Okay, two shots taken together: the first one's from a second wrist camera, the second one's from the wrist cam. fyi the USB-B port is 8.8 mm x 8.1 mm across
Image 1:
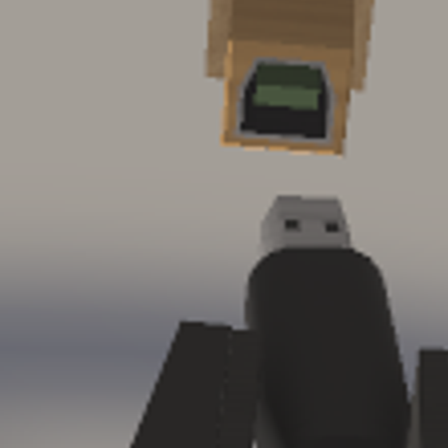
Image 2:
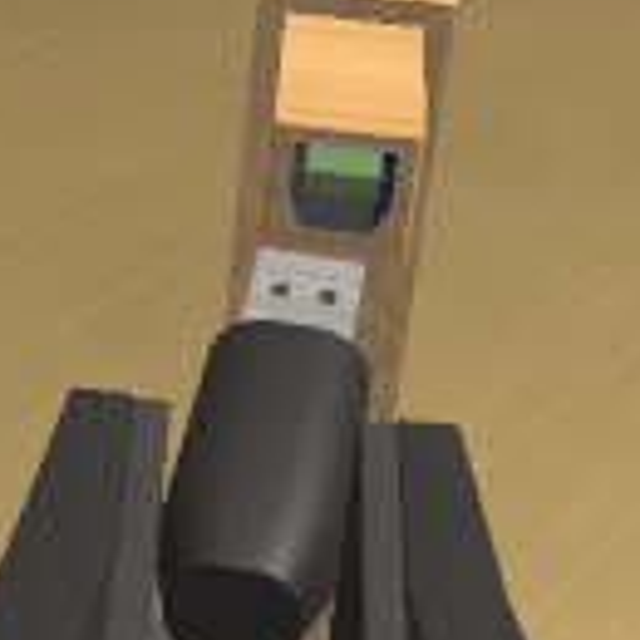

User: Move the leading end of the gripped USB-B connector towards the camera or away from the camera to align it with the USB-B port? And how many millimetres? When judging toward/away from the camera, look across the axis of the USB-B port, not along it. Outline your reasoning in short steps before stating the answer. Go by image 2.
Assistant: Image 2: tip at [308, 294], USB-B port at [341, 190]
Image 1: tip at [304, 230], USB-B port at [286, 100]
Let g be the gap along the axis, d the offset away from image 2's camera, and s the offset to the right in image 2
s ≈ -2.2 mm
In image 2 it looks 8.1 mm out along the axis: 0.48 g + 0.88 d + 0.01 s = 8.1
In image 1 it looks 11.9 mm out along the axis: 0.44 g - 0.9 d + 0.02 s = 11.9
Solving: g = 21.8 mm, d = -2.6 mm
=> away, 2.6 mm

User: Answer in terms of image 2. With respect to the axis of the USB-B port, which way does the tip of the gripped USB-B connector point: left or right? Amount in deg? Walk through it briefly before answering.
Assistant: Tip at [308, 294]
30 mm back along its center line: [251, 536]
If it were straight, that would be at [291, 532]
The difference has a component of 39.7 px left
At about 15.38 px/mm, that's 39.7 / 15.38 = 2.6 mm
Its tail end leans asin(2.6 / 30) = 5° that way, so its tip points right
=> right, 5 deg

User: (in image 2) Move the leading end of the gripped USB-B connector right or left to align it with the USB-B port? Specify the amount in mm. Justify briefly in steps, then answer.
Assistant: Tip at [308, 294], USB-B port at [341, 190]
Gap along the axis ≈ 21.8 mm
Pushed straight in, it lands at [317, 161]
Its miss has a component of 25.5 px left
Scale that way ≈ 11.79 px/mm
Offset = 25.5 / 11.79 = 2.2 mm
=> right, 2.2 mm

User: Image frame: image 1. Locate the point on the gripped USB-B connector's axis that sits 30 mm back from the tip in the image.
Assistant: [331, 417]

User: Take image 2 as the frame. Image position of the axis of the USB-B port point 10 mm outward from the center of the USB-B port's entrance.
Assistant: [338, 248]

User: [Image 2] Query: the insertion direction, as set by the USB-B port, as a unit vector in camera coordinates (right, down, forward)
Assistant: [0.06, -0.47, 0.88]

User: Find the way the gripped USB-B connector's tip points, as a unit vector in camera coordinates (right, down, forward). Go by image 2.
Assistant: [0.14, -0.48, 0.86]

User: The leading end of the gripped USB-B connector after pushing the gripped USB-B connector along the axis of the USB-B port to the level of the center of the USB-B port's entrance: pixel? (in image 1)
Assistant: [307, 123]

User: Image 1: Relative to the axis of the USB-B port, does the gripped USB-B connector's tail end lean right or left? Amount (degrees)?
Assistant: right, 5 deg

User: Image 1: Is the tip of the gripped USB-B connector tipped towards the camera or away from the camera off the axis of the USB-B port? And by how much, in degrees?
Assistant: away, 1 deg

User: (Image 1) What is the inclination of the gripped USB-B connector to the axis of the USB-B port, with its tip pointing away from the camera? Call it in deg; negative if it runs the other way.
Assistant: 1
